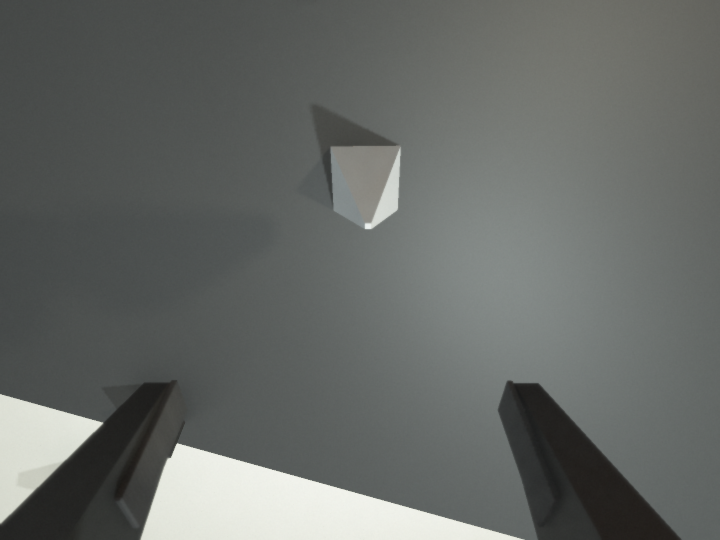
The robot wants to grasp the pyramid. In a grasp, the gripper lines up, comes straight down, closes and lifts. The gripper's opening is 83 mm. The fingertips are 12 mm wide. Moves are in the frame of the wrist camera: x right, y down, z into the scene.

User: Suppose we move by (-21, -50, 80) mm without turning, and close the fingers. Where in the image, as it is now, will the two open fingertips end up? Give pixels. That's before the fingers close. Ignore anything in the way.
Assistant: (214, 232) and (395, 233)

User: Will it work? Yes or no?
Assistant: No

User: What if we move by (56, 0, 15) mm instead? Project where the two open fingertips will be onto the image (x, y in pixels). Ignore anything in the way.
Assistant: (394, 378) and (670, 379)

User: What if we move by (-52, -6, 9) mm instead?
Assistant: (14, 364) and (308, 364)

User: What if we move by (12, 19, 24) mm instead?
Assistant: (253, 430) and (512, 430)

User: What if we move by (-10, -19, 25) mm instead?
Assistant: (186, 310) and (443, 311)

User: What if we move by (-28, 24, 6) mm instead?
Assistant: (90, 477) and (393, 476)

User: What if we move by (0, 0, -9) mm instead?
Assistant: (166, 406) and (515, 406)

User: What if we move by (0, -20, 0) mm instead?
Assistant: (183, 316) and (501, 318)
